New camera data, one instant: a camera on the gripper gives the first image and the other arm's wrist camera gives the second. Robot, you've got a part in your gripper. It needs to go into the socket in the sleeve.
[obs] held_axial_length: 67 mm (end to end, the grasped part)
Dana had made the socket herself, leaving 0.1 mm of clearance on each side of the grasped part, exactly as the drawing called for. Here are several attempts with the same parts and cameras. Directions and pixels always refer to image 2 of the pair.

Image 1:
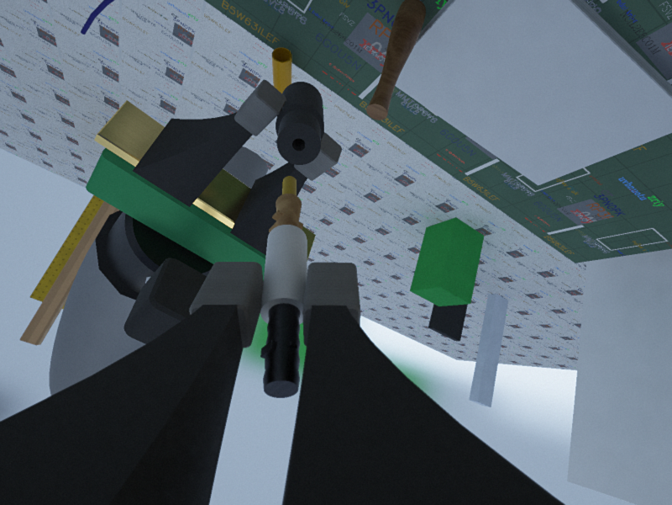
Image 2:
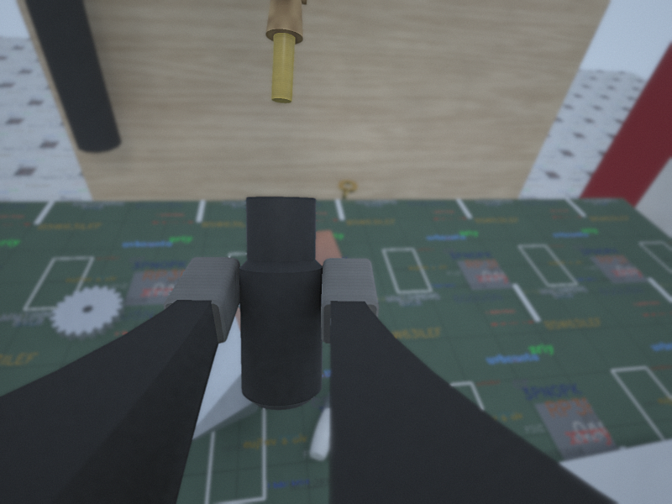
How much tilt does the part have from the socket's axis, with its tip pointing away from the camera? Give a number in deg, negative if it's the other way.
2

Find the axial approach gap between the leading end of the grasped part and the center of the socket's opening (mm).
18.5

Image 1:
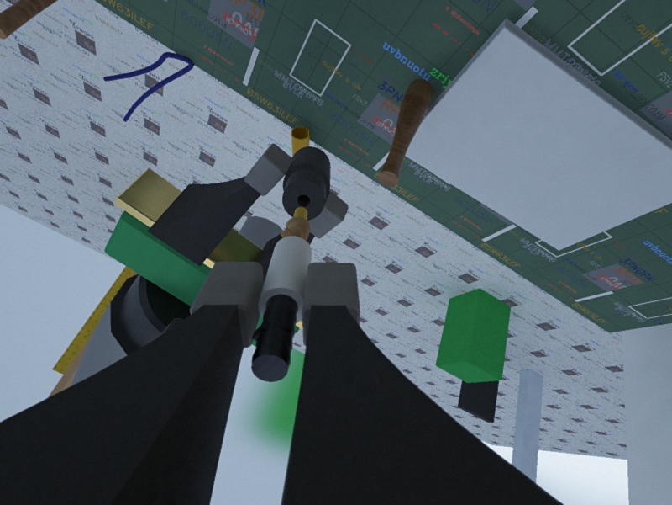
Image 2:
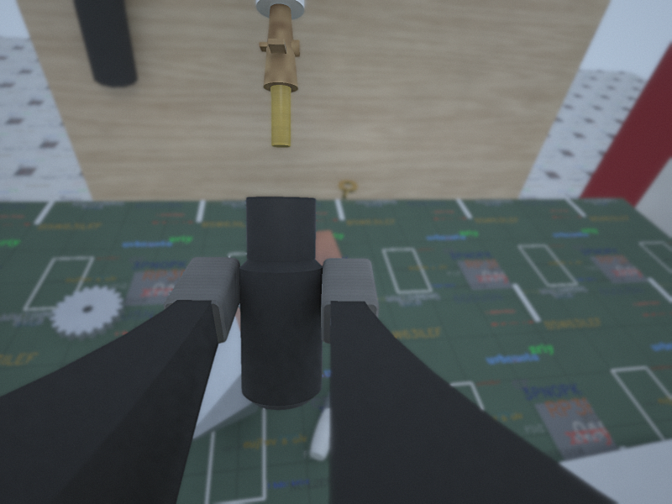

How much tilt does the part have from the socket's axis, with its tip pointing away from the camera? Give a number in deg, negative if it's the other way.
0

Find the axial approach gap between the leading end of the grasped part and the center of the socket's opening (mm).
10.5
